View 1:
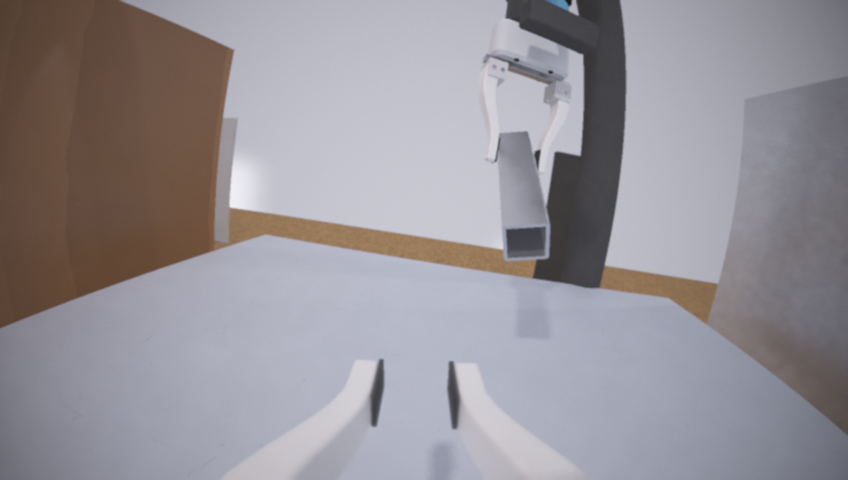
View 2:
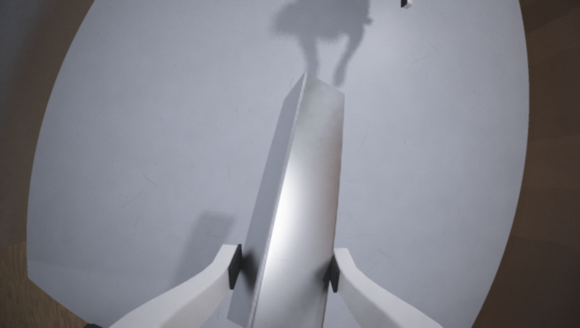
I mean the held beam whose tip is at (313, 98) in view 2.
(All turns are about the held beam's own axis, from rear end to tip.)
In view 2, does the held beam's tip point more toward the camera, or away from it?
away

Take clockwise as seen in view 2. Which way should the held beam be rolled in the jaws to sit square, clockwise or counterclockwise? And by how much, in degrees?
counterclockwise, 26 deg

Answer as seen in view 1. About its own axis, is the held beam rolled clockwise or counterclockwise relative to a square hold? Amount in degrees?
counterclockwise, 26 deg
